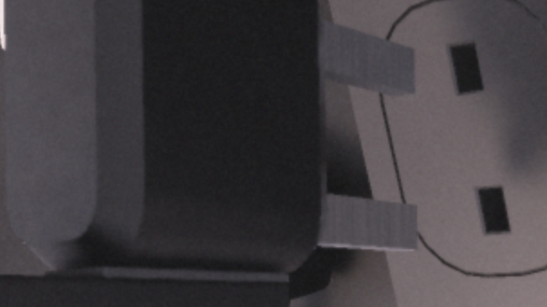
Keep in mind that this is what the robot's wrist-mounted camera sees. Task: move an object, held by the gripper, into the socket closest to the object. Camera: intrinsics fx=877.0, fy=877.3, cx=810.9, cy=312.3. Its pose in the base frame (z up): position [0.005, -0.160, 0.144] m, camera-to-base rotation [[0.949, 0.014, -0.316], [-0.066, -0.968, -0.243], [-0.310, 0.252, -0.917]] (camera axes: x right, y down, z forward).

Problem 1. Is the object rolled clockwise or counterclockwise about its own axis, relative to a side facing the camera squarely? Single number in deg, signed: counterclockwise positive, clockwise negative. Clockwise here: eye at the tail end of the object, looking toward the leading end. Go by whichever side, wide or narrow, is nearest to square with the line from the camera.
13

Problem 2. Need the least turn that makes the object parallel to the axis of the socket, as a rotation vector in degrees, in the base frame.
[14, 7, 0]

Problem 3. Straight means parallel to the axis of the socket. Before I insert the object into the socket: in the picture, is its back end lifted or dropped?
Lifted

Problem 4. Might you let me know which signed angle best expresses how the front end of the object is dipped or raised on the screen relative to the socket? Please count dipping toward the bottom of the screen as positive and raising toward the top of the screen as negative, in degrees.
+14°

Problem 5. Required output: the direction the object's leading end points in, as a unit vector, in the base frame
[0.12, -0.24, -0.96]

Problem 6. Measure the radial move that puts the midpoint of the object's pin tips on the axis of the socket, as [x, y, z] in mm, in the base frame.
[0.8, 0.4, 0.0]

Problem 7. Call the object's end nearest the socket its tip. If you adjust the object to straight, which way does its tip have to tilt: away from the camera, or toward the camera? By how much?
Away from the camera, 6 degrees

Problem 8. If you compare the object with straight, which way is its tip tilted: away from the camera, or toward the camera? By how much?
Toward the camera, 6 degrees
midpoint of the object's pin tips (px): x=408, y=151
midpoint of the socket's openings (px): x=478, y=140
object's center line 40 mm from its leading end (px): x=75, y=87
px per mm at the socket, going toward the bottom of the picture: 6.6
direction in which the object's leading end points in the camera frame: [0.43, -0.01, 0.91]
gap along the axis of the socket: 14.2 mm
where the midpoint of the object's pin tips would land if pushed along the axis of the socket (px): x=475, y=143
